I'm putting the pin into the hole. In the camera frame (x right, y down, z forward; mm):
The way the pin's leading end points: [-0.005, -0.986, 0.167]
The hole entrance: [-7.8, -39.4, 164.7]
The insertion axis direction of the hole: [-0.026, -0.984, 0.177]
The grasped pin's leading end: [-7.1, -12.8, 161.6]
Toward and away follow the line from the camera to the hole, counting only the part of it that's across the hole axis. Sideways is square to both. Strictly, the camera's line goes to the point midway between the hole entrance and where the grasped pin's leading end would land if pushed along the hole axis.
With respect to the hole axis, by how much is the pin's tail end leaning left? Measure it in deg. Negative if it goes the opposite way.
1

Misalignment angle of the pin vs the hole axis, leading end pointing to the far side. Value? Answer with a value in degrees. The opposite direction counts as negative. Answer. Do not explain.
-1

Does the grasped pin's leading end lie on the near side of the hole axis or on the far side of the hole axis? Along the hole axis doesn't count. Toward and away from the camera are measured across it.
Far side
